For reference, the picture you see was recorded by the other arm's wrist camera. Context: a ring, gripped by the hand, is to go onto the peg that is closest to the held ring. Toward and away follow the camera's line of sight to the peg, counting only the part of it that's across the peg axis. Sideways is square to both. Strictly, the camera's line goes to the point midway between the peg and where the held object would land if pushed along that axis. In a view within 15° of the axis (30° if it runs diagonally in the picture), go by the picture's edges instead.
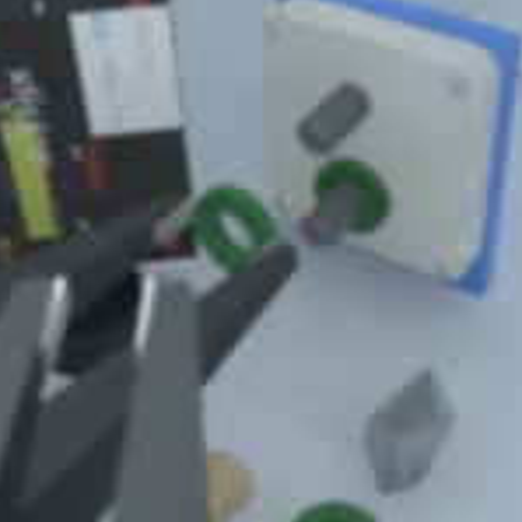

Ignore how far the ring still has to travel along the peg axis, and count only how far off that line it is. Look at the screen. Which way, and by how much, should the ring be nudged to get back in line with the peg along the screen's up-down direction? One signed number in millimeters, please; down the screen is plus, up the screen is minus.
-3.9 mm

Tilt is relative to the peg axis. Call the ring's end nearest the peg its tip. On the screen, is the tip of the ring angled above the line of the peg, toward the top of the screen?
No

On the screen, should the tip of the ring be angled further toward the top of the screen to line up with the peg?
Yes
